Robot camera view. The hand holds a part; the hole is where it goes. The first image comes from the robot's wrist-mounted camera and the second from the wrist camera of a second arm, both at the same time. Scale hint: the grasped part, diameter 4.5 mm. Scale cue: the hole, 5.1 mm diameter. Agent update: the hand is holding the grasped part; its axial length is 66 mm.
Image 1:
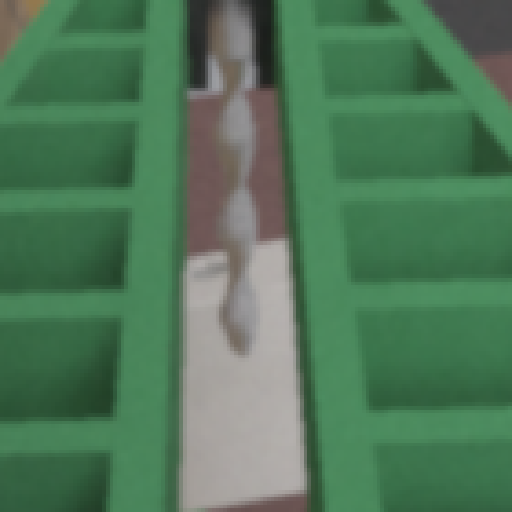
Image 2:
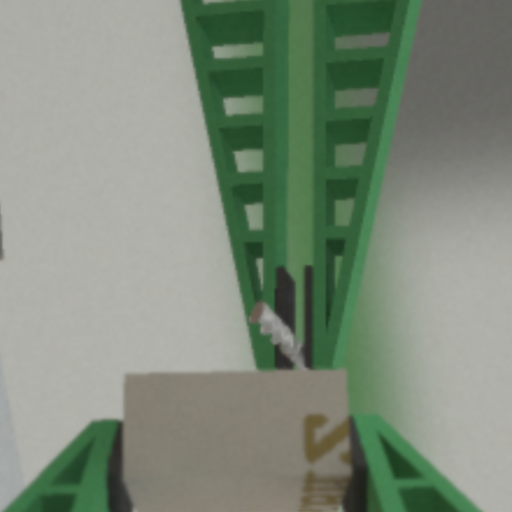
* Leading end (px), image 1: (239, 346)
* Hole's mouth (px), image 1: (209, 270)
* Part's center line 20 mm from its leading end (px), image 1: (235, 189)
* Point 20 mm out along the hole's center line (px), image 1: (173, 125)
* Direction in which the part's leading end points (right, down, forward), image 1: [0.02, 0.93, 0.36]
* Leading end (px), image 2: (257, 312)
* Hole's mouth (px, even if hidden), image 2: (224, 478)
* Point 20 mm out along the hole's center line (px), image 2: (226, 504)
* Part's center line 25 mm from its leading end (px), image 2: (281, 336)
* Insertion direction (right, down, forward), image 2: [0.00, -0.29, -0.96]
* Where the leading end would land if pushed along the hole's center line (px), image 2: (257, 307)
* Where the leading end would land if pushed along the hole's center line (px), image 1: (244, 366)
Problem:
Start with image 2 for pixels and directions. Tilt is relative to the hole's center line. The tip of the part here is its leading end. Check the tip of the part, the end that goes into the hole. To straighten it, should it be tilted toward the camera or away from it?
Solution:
Away from it
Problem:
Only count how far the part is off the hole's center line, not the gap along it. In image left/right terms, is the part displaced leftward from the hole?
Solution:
No
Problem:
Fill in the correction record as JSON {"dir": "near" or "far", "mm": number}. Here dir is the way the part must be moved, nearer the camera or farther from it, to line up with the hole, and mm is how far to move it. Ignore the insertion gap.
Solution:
{"dir": "near", "mm": 31.8}
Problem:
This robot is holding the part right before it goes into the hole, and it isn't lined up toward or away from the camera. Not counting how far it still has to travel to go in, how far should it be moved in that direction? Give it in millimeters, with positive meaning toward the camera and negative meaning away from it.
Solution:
+31.8 mm
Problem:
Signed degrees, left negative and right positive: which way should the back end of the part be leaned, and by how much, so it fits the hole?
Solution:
-12°
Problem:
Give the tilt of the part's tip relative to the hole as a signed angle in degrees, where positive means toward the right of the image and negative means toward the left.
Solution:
-12°
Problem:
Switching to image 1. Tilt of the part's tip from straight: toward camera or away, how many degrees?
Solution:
Away, 12°
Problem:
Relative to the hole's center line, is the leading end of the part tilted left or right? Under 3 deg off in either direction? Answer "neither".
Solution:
Left
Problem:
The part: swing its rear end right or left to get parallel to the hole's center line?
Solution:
Left
